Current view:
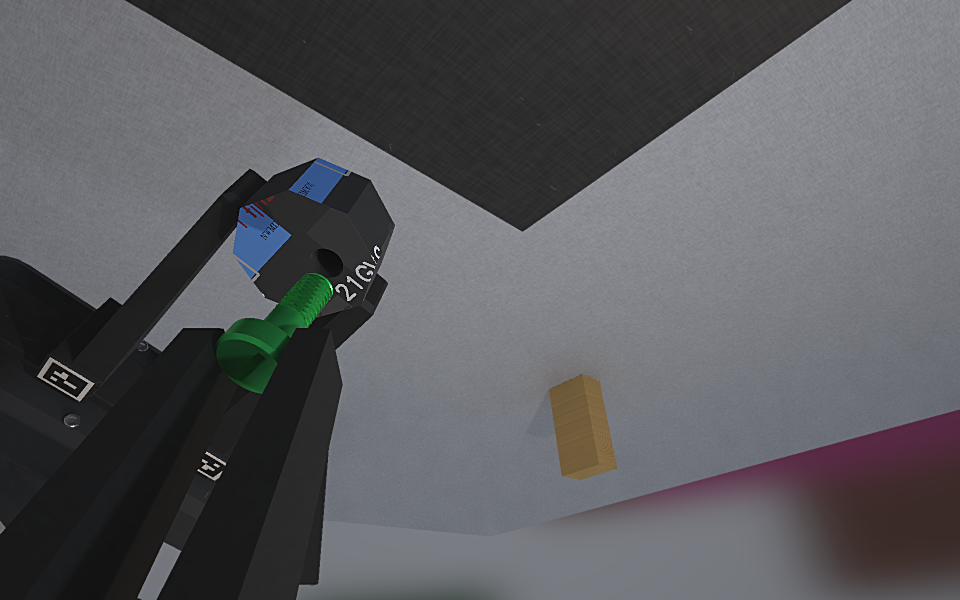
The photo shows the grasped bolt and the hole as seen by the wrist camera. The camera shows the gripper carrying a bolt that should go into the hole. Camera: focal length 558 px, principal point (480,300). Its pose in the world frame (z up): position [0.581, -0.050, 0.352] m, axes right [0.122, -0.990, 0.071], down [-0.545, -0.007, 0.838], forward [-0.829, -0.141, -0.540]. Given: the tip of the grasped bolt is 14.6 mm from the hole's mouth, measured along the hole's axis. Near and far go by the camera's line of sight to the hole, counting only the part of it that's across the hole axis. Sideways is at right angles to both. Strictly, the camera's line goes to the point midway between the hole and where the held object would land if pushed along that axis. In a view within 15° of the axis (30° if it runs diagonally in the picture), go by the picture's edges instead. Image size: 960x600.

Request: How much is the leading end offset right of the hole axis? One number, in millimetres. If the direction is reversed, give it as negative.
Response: 1.1

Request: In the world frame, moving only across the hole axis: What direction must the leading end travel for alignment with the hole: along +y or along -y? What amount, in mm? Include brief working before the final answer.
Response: Move right ≈ -1.1 mm, along [-0.39, -0.85, 0.35]
Move farther from the camera ≈ 4.8 mm, along [-0.86, 0.48, 0.19]
y: -1.1 × -0.85 + 4.8 × 0.48 = 3.2 mm
Answer: +y, 3.2 mm

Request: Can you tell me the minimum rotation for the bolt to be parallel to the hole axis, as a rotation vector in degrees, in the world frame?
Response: [6, 1, -3]

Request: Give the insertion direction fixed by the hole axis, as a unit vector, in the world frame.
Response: [-0.33, -0.23, -0.92]

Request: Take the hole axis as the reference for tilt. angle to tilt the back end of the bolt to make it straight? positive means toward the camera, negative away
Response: +4°

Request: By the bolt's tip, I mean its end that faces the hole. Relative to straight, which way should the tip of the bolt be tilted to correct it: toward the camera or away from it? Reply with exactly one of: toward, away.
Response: away

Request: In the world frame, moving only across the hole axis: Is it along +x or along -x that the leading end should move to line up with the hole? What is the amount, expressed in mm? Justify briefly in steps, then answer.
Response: Move right ≈ -1.1 mm, along [-0.39, -0.85, 0.35]
Move farther from the camera ≈ 4.8 mm, along [-0.86, 0.48, 0.19]
x: -1.1 × -0.39 + 4.8 × -0.86 = -3.7 mm
Answer: -x, 3.7 mm

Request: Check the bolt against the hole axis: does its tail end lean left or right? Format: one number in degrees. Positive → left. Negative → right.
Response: 6

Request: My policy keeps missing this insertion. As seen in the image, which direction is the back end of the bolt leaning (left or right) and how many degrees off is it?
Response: Left, 6 degrees

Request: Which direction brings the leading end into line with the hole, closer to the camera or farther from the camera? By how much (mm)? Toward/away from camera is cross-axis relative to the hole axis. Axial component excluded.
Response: Farther, 4.8 mm

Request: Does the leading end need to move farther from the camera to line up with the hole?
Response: Yes
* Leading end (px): (317,286)
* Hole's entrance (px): (326,263)
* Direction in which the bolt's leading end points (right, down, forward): [0.24, -0.58, 0.78]
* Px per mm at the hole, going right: 4.1
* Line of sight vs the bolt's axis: 46°
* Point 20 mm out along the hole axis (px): (296,311)
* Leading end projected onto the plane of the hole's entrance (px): (338,252)
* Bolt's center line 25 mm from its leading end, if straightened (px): (271,360)
